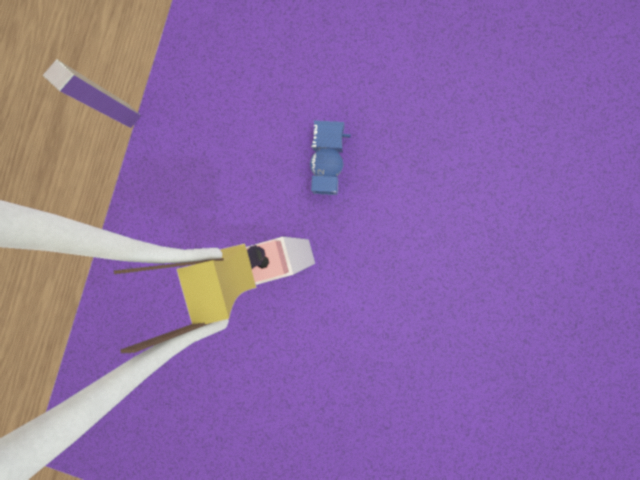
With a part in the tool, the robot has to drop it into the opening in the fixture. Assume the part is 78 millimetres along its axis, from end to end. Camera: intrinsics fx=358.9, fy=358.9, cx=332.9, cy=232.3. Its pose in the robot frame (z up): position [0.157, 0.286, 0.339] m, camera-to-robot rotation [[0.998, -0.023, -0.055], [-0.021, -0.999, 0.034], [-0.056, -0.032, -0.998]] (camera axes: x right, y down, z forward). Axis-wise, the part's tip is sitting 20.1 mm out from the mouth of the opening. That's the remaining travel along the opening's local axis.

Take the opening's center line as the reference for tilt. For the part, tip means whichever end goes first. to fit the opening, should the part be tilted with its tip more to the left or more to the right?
right

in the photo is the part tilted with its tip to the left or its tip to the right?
left

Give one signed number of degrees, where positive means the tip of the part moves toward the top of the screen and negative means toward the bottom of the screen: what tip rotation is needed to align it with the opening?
-8

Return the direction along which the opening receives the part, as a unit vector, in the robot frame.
[0.00, 0.00, -1.00]

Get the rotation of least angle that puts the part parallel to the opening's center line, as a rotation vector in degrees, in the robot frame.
[-8, -2, 0]

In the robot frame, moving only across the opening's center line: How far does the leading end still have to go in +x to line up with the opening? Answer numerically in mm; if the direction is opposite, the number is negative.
-3.0

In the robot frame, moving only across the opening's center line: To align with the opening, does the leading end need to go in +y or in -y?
-y

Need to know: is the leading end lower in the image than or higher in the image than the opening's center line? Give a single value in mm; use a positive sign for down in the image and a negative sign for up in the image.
-5.6

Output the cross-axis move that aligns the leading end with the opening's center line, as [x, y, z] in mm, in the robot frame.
[-3.0, -5.5, 0.0]

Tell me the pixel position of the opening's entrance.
x=262, y=262

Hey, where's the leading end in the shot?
x=258, y=253

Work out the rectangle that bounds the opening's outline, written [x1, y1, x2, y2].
[255, 255, 269, 269]

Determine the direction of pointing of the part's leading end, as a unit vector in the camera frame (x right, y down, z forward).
[0.02, -0.11, 0.99]

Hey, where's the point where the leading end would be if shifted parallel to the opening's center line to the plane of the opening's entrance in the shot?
x=267, y=252

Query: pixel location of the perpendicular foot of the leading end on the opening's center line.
x=253, y=263
